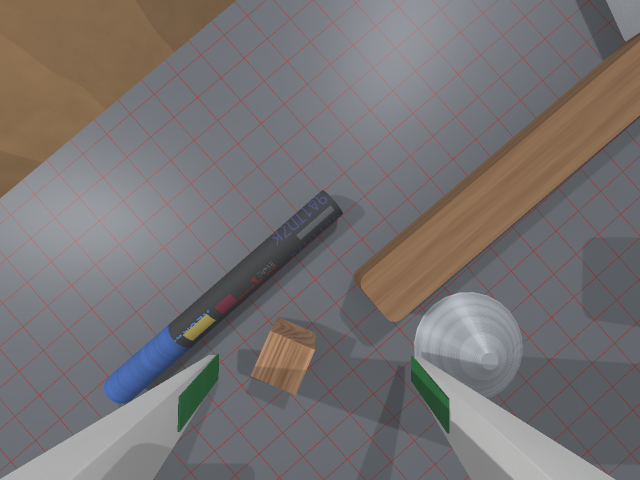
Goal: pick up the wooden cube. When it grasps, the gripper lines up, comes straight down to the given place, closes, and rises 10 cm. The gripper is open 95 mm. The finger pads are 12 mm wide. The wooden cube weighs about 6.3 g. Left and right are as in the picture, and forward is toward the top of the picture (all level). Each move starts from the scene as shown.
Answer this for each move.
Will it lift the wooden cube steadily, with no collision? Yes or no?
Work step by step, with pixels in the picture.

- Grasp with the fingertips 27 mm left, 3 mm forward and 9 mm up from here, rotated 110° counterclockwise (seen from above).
Open fingertips: (224, 271) and (290, 469)
Their height above the table: 19 mm
Way in: clear.
The fingers overlap it by 3 mm from their tips.
They meet a corner or a slope.
That's too steep for friction to hold.
Answer: No

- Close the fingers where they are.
Open fingertips: (218, 366) and (410, 367)
Their height above the table: 10 mm
Way in: clear.
The fingers overlap it by 12 mm from their tips.
Width at the pads: 22 mm
Once gripped, the pads press on it head-on.
Weight: about 6.3 g
Center of mass: (285, 352), 8 mm horizontally from the middle of where it's gripped
The pads can hold that.
Answer: Yes

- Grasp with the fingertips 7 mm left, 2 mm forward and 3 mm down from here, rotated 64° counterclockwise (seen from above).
Open fingertips: (258, 446) and (343, 276)
Their height above the table: 7 mm
Way in: a finger hits the hammer at (361, 282).
Answer: No
